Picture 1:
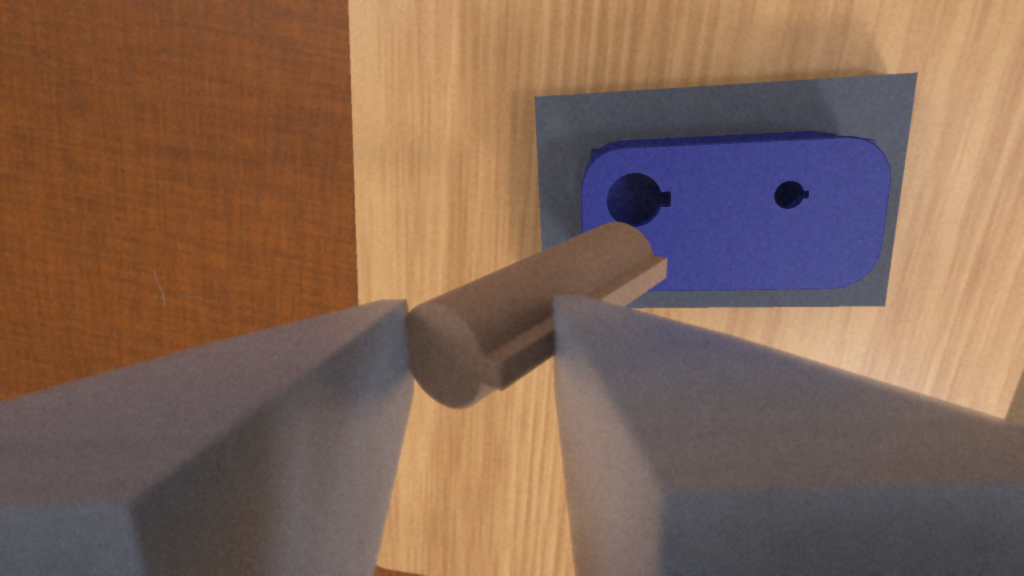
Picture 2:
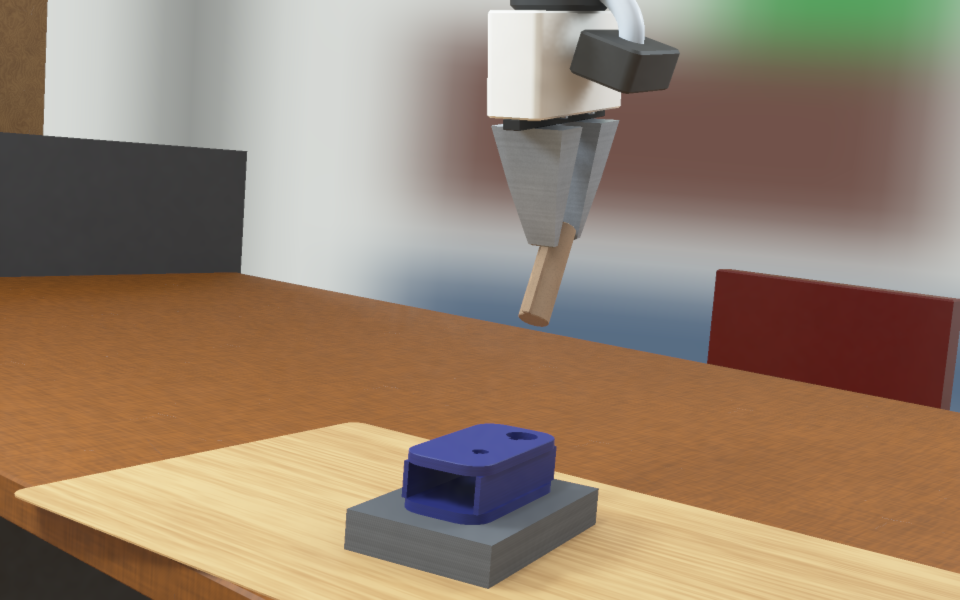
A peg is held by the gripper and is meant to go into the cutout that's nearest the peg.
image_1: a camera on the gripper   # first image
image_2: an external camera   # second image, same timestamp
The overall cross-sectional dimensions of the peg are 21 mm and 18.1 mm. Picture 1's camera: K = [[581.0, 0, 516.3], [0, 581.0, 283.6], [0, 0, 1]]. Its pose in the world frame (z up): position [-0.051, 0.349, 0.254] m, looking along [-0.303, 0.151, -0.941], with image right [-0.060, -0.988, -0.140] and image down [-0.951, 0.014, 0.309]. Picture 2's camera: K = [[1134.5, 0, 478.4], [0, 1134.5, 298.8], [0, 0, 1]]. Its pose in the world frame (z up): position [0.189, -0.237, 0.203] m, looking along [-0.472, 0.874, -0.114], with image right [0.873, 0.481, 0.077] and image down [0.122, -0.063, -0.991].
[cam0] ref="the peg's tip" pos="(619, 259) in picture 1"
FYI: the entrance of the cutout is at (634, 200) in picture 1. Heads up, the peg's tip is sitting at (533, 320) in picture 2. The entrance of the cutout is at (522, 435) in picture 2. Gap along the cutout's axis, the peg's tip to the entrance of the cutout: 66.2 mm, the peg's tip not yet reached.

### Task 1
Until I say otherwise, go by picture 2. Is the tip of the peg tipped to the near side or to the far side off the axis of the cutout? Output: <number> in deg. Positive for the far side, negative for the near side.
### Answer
-27
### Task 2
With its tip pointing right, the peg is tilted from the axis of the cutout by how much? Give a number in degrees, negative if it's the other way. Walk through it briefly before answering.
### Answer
Tip at (533, 320)
30 mm back along its center line: (547, 273)
If it were straight, that would be at (537, 268)
The difference has a component of 10.3 px right
At about 1.74 px/mm, that's 10.3 / 1.74 = 5.9 mm
Its tail end leans asin(5.9 / 30) = 11° that way, so its tip points left
Answer: -11
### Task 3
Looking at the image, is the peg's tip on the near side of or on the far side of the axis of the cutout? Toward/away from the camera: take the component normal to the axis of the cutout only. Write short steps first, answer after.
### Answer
Tip at (533, 320), cutout at (522, 435)
Gap along the axis ≈ 66.2 mm
Pushed straight in, it lands at (523, 433)
Its miss has a component of 2.8 px to the far side
Scale that way ≈ 0.4 px/mm
Offset = 2.8 / 0.4 = 7.0 mm
Answer: Far side
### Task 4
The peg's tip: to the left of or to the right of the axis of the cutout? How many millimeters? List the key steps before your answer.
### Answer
Tip at (533, 320), cutout at (522, 435)
Gap along the axis ≈ 66.2 mm
Pushed straight in, it lands at (523, 433)
Its miss has a component of 1.6 px right
Scale that way ≈ 1.73 px/mm
Offset = 1.6 / 1.73 = 0.9 mm
Answer: Right, 0.9 mm
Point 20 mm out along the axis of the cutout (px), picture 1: (637, 211)
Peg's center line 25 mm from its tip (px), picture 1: (562, 290)
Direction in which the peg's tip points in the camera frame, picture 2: [-0.29, 0.90, -0.33]
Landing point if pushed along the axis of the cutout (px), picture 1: (614, 207)
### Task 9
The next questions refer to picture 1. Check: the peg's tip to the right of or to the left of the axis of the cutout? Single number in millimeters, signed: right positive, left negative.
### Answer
-6.5
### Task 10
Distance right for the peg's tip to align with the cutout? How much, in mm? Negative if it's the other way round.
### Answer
6.5
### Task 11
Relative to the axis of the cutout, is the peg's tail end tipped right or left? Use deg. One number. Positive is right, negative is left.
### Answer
-29
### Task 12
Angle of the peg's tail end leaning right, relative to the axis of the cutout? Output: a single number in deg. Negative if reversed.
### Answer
-29
